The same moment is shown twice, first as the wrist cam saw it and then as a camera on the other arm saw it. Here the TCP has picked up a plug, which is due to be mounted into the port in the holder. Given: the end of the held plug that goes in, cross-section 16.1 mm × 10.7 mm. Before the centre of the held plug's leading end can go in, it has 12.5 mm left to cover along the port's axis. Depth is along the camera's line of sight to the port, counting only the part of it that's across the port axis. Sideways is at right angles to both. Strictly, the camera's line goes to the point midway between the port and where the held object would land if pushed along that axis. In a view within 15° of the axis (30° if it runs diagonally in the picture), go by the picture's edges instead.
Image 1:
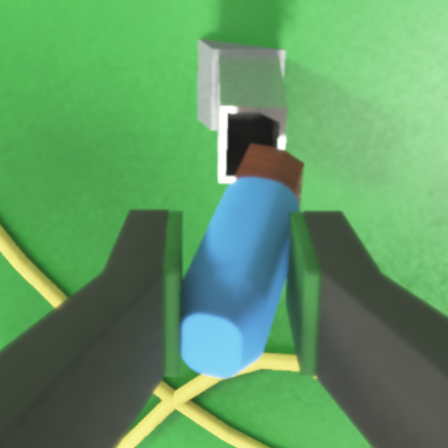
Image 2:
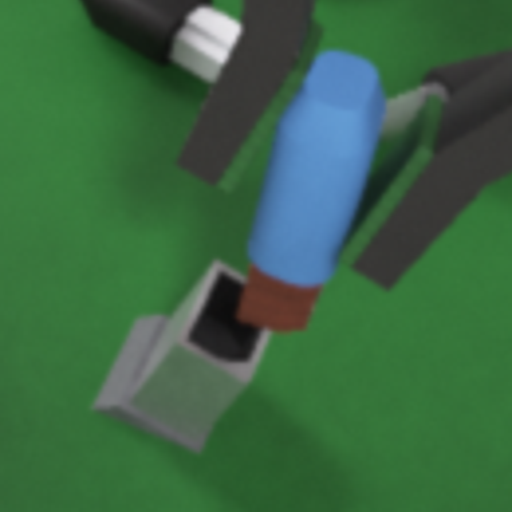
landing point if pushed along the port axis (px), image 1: (270, 146)
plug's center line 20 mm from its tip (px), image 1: (252, 242)
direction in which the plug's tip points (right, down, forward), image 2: [-0.06, 0.60, 0.80]
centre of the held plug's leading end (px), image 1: (275, 182)

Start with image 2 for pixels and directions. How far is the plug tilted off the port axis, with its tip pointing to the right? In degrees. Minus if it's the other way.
16.7
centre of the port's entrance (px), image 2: (231, 320)
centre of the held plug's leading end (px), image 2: (283, 296)
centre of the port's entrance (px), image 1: (252, 145)
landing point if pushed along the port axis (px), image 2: (251, 333)

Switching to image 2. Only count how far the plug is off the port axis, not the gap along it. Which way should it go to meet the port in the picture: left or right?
Left

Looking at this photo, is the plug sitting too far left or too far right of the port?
It's sitting too far right.
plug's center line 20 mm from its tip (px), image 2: (307, 209)
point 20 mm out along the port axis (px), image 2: (282, 259)
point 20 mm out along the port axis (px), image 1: (257, 205)
